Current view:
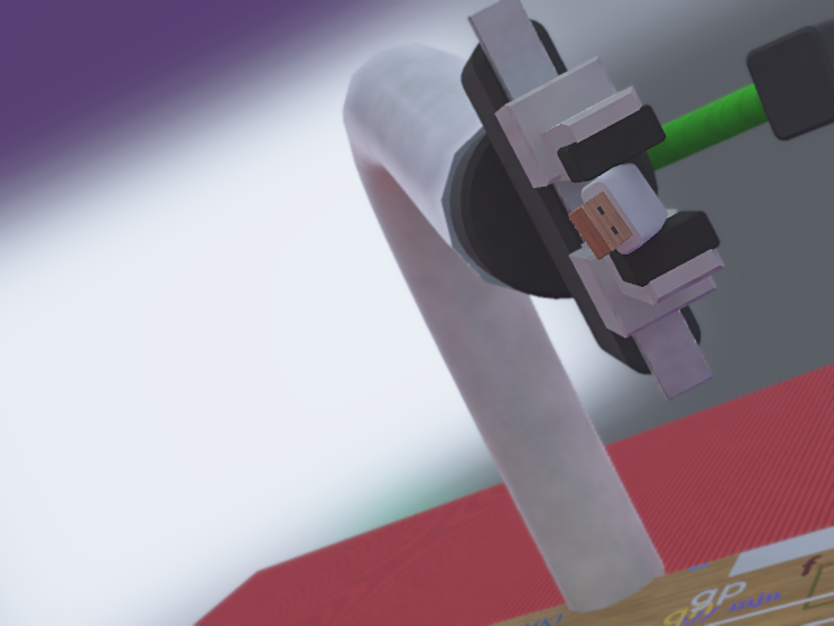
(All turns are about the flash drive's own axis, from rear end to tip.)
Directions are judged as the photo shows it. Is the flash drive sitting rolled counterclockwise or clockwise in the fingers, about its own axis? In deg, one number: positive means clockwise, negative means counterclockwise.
-8
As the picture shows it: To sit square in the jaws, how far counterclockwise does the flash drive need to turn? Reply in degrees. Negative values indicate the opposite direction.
-8
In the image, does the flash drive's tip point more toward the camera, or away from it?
toward
